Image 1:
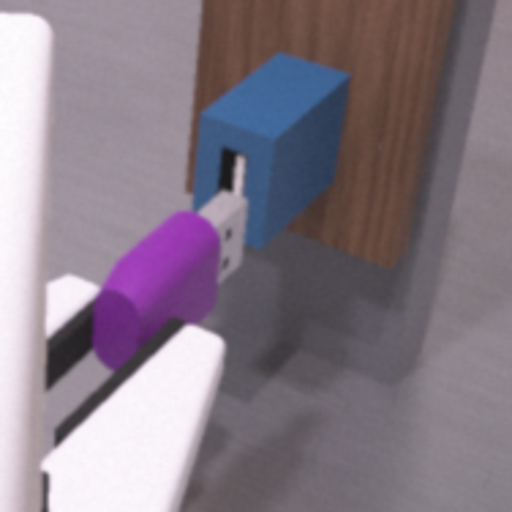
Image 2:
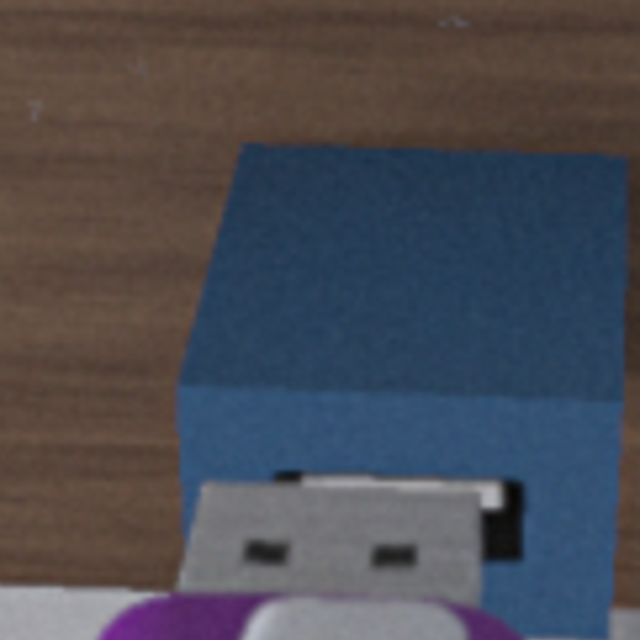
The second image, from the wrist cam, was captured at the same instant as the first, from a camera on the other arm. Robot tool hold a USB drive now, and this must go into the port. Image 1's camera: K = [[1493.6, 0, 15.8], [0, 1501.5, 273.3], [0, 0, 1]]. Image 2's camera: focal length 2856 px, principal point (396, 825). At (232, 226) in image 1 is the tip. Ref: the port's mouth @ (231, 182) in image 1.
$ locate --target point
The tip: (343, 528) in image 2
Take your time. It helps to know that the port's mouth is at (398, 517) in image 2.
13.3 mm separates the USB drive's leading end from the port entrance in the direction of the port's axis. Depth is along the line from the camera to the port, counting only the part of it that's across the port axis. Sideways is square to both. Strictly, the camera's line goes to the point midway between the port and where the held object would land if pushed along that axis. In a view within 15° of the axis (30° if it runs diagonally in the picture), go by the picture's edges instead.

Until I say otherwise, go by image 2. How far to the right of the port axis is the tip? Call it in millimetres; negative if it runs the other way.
-2.4

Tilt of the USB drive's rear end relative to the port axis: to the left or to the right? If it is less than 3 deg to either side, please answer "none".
none

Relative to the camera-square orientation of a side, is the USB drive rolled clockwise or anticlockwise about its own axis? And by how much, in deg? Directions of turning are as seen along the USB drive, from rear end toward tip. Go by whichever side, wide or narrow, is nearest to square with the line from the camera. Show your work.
Across its tip, its midline runs from (205, 524) to (482, 532)
Square to the camera, that would run from (205, 505) to (480, 551)
So it's rolled about 9° anticlockwise
So: Anticlockwise, 9 deg

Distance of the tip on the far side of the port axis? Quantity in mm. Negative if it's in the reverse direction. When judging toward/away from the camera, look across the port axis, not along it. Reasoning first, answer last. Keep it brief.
Image 2: tip at (343, 528), port at (398, 517)
Image 1: tip at (232, 226), port at (231, 182)
Let g be the gap along the axis, d the offset away from image 2's camera, and s the offset to the right in image 2
s ≈ -2.4 mm
In image 2 it looks 0.8 mm out along the axis: 0.53 g + 0.85 d + 0.01 s = 0.8
In image 1 it looks 5.3 mm across the axis (down is positive): -0.88 d + 0.47 s = 5.3
Solving: g = 13.3 mm, d = -7.3 mm
So: -7.3
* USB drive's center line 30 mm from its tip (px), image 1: (128, 320)
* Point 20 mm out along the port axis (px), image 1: (167, 237)
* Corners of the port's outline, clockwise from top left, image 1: (221, 145), (247, 154), (240, 218), (215, 209)
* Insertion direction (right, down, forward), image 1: [0.59, -0.46, 0.66]
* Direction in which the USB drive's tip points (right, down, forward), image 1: [0.59, -0.46, 0.66]
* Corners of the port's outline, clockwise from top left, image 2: (271, 470), (526, 480), (523, 563), (274, 554)
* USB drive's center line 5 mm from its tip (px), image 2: (332, 591)
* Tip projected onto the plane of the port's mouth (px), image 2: (368, 377)
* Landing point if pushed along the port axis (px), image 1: (273, 190)

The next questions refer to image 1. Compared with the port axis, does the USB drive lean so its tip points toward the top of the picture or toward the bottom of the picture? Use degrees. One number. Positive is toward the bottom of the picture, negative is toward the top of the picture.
0

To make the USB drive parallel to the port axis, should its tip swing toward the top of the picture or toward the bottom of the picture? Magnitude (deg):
0 deg
